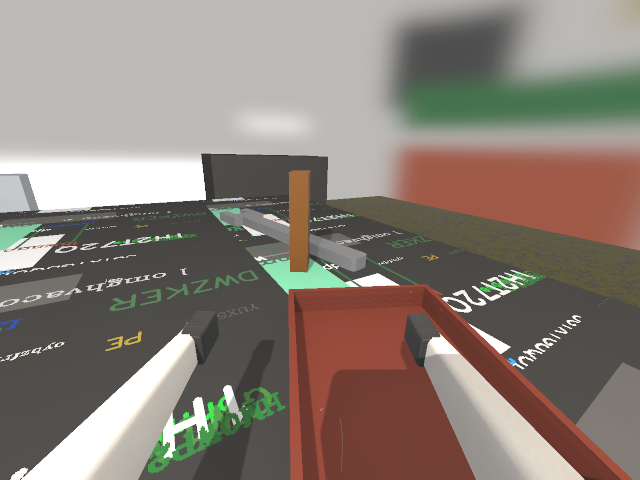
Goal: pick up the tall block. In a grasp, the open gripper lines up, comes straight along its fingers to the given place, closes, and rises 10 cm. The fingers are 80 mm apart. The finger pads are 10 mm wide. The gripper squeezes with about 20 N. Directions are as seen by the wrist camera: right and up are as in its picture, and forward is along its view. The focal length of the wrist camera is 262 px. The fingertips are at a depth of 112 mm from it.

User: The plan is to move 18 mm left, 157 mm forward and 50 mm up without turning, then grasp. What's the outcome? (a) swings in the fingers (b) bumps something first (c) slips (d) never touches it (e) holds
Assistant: e

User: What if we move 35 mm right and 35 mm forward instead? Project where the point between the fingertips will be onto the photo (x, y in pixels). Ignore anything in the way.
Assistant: (376, 304)

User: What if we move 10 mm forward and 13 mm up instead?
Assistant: (313, 289)

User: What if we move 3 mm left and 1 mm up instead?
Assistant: (304, 323)

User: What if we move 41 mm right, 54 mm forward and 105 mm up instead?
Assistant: (379, 132)

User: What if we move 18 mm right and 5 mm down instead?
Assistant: (355, 335)

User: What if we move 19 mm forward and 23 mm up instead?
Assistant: (313, 266)
